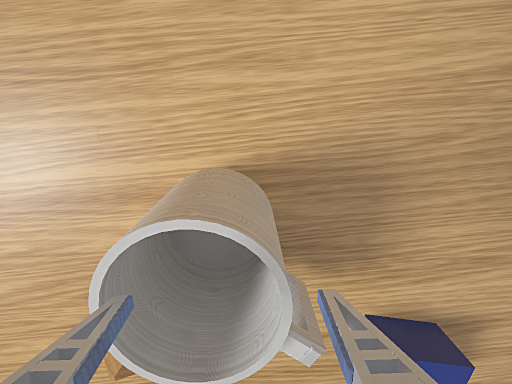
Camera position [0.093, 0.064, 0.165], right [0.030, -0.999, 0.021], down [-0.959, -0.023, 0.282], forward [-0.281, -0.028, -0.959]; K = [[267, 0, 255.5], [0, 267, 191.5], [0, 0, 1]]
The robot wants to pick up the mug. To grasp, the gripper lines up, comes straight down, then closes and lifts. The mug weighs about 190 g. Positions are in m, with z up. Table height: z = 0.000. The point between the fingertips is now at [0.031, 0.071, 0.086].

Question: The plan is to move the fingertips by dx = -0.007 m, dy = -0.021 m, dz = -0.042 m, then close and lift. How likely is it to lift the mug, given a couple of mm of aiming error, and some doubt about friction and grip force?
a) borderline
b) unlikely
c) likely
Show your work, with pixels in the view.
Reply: Open fingertips: [210, 256] and [336, 253]
Their height above the table: 0.043 m
Way in: clear.
The fingers overlap it by 0.041 m from their tips.
Width at the pads: 0.003 m
Once gripped, the pads press on it head-on.
Weight: about 190 g
Center of mass: [220, 254], 0.030 m horizontally from the middle of where it's gripped
The pads can hold that.
Answer: c
